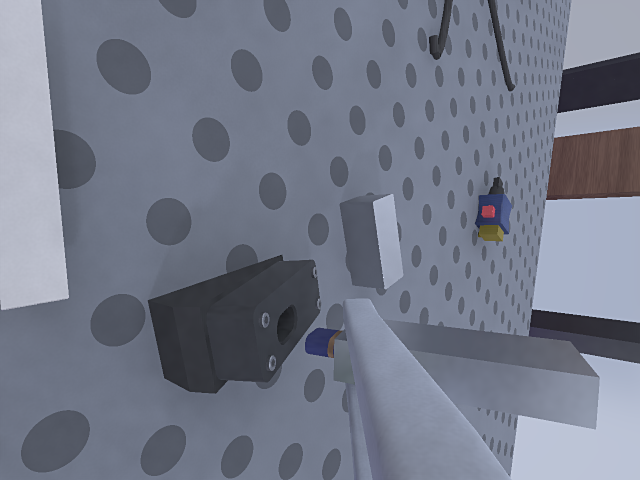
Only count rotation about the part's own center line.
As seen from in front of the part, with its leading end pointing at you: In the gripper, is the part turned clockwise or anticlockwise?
Anticlockwise

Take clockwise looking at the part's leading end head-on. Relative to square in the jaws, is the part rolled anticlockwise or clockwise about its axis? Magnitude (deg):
8° anticlockwise

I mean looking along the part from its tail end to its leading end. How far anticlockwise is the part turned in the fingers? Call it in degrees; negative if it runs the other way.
-8

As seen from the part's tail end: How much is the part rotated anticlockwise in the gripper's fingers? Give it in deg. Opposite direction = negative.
-8
